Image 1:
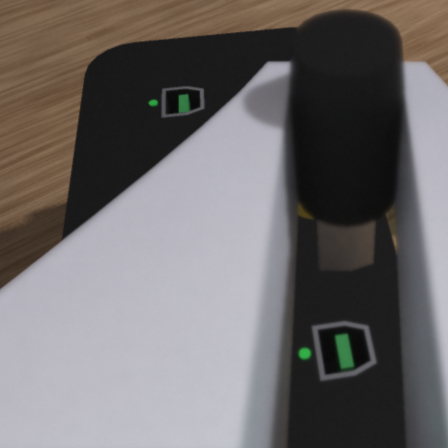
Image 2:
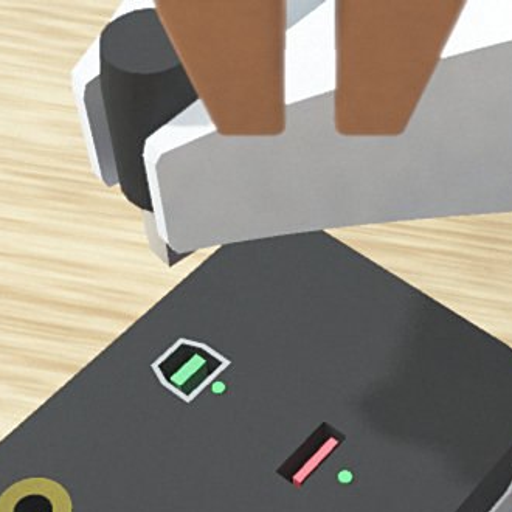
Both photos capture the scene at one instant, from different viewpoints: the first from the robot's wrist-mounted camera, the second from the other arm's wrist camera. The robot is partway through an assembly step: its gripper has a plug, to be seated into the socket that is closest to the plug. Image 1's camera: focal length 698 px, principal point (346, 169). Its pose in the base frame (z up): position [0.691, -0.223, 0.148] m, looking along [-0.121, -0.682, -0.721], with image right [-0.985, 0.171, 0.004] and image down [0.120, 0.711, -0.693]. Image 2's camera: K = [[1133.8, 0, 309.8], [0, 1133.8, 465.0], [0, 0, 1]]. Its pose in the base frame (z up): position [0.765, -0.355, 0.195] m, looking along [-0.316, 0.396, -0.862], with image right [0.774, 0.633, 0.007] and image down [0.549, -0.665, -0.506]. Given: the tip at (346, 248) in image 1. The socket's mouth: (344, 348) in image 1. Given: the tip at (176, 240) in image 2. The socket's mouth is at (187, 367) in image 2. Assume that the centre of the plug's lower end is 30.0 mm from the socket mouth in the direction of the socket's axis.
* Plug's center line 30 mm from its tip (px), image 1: (346, 78)
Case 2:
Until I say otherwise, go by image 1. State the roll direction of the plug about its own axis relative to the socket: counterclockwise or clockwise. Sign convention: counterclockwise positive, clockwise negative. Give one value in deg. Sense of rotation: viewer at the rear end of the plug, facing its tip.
-9.8
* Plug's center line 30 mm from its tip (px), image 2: (152, 73)
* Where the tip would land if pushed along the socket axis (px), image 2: (193, 361)
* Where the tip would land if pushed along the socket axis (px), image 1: (345, 355)
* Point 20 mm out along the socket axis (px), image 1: (344, 281)
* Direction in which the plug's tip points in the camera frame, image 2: [-0.01, 0.50, 0.86]
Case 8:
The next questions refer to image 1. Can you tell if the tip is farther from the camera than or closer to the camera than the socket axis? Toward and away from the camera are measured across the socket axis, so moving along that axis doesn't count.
Closer
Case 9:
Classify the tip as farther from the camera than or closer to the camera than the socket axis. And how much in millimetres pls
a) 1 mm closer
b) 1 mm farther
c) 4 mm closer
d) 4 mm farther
a
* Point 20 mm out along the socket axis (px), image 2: (176, 290)
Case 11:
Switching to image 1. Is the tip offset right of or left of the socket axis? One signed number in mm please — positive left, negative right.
0
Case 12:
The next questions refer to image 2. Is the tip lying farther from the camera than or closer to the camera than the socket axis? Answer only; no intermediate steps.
Farther
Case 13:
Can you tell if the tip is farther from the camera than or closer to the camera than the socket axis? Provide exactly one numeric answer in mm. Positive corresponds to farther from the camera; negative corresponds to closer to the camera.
1
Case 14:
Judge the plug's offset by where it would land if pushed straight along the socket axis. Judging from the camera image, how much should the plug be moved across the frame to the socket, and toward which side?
1 mm toward the left
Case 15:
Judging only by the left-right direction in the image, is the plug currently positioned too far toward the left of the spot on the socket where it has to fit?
No
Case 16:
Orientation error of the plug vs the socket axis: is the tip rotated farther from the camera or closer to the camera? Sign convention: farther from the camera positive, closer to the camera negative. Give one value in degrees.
0.2
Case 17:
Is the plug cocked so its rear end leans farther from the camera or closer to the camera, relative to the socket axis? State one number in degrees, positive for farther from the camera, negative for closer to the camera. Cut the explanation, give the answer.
-0.2
